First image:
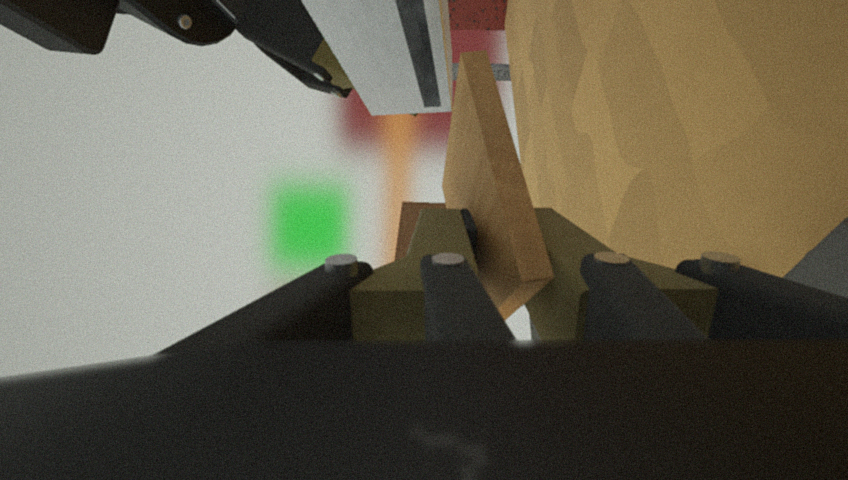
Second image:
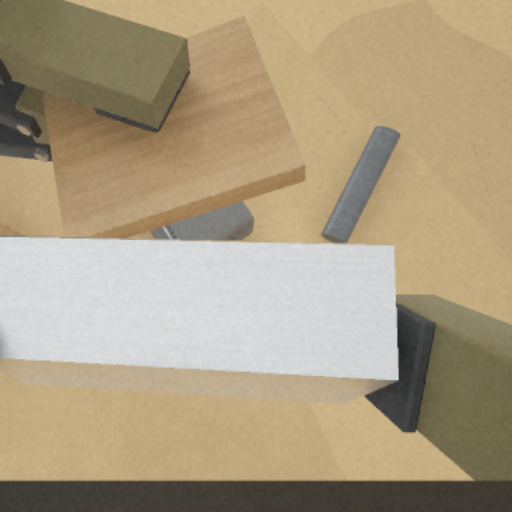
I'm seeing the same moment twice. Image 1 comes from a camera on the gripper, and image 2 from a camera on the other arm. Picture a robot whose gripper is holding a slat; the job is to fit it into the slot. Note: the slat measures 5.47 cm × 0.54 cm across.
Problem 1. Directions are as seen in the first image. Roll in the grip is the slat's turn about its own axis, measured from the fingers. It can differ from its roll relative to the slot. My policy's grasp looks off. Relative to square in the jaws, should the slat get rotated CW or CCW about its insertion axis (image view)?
CCW
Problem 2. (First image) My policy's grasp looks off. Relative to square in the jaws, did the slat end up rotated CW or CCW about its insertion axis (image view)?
CW
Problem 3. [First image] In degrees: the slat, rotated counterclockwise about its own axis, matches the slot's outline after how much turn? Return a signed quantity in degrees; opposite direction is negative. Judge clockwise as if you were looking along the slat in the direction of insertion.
10
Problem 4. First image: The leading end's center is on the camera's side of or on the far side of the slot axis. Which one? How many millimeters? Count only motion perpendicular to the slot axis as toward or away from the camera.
Camera's side, 1.4 mm
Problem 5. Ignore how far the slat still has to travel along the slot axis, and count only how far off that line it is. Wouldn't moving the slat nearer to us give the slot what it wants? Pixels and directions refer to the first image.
No
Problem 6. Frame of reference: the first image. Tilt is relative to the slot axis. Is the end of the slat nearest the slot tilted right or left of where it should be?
left
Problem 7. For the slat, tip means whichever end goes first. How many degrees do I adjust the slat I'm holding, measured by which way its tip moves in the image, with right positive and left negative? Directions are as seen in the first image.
10°
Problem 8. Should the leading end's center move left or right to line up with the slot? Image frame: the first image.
Left
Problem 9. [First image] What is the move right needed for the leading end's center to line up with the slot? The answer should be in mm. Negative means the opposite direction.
-9.3
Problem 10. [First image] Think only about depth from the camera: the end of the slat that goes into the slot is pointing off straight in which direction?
Away from the camera
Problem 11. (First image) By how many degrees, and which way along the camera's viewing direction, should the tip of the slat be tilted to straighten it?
16° toward the camera
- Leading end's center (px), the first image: [458, 132]
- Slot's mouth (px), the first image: [423, 66]
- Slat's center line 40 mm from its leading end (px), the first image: [493, 275]
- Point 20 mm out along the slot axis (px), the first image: [424, 137]
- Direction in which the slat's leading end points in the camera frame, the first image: [-0.17, -0.92, 0.36]
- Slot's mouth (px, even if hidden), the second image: [181, 283]
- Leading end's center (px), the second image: [182, 213]
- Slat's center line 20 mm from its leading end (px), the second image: [164, 147]
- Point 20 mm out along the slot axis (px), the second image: [186, 192]
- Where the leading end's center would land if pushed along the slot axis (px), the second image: [178, 296]
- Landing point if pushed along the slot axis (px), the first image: [457, 62]
